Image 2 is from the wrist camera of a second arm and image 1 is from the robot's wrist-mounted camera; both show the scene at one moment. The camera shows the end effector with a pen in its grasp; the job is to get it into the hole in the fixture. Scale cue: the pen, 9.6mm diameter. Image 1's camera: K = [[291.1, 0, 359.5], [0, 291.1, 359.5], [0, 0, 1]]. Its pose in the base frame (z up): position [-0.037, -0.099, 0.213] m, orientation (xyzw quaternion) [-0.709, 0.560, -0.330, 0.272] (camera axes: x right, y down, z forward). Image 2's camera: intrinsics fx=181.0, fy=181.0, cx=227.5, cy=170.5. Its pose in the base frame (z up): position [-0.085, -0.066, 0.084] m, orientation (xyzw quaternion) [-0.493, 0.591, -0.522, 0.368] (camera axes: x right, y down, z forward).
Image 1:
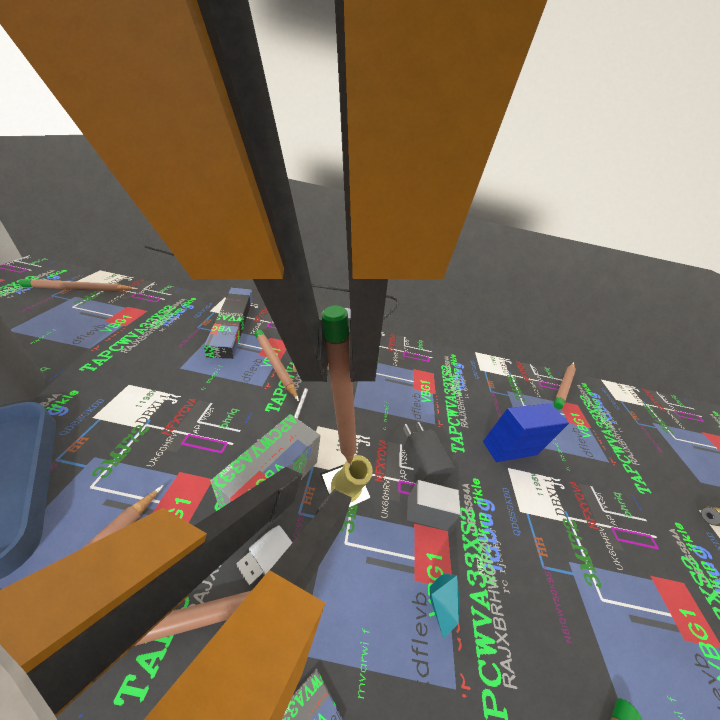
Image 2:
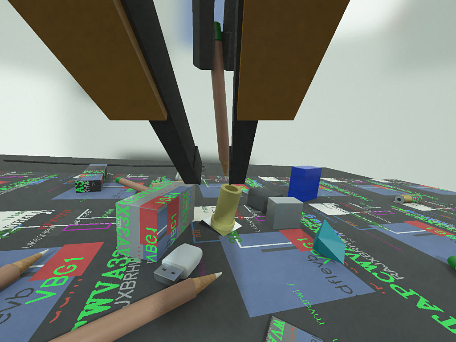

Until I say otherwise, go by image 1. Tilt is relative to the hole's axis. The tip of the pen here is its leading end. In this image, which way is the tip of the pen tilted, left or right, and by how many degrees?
Right, 16 degrees

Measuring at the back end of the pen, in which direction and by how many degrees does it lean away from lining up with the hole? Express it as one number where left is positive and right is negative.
+16°

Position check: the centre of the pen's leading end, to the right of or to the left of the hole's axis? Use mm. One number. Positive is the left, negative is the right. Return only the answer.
7.1

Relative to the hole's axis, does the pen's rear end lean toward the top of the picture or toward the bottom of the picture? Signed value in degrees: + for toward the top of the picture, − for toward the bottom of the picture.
7

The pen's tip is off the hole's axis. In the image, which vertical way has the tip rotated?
Down
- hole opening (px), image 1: (358, 469)
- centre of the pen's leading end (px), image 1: (350, 465)
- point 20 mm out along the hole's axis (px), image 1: (366, 458)
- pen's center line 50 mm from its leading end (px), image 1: (345, 417)
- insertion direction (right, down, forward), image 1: [-0.25, 0.61, 0.75]
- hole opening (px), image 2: (231, 188)
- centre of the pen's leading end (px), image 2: (226, 180)
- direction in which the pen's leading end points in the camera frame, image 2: [0.07, 0.95, 0.31]
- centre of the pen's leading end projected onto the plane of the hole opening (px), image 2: (224, 187)
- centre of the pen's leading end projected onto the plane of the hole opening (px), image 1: (347, 468)

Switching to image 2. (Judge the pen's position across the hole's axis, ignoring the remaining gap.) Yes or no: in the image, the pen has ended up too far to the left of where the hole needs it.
Yes

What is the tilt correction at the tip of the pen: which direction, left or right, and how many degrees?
Left, 18°

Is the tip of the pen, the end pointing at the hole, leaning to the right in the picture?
Yes
